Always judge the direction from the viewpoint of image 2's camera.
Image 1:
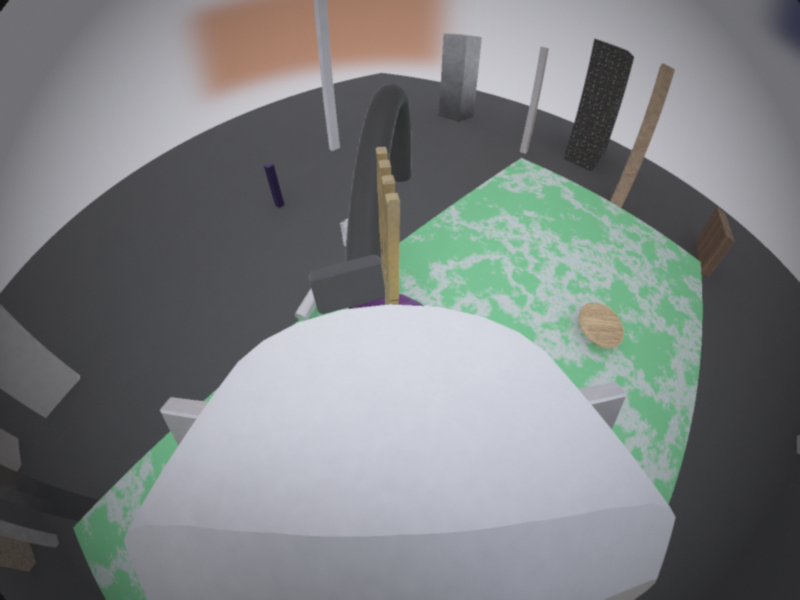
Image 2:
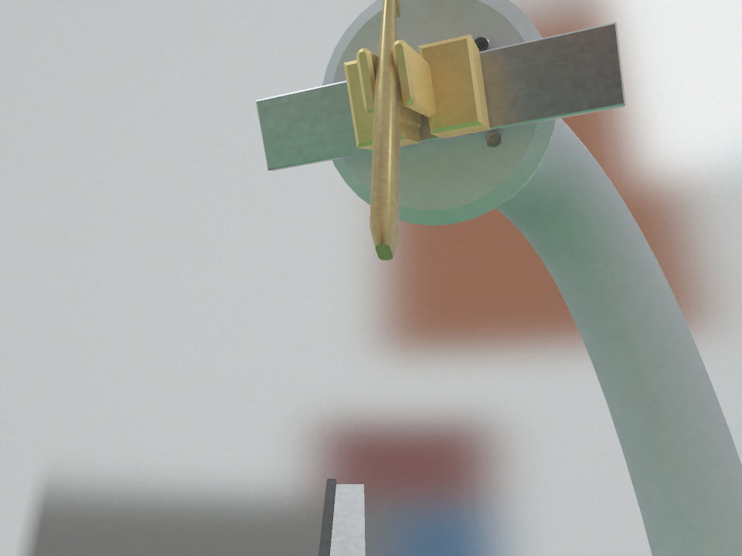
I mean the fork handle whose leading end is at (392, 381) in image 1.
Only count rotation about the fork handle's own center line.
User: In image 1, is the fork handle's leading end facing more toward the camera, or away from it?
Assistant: Away
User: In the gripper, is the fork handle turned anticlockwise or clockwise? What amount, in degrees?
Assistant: 6° clockwise
